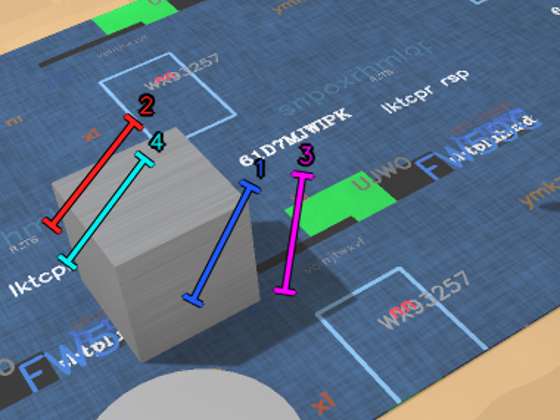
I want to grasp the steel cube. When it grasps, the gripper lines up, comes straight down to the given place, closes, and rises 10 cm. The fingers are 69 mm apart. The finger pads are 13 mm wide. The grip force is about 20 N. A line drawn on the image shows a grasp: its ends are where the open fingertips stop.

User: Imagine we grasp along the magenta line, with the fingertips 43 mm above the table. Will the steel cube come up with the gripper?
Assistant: No
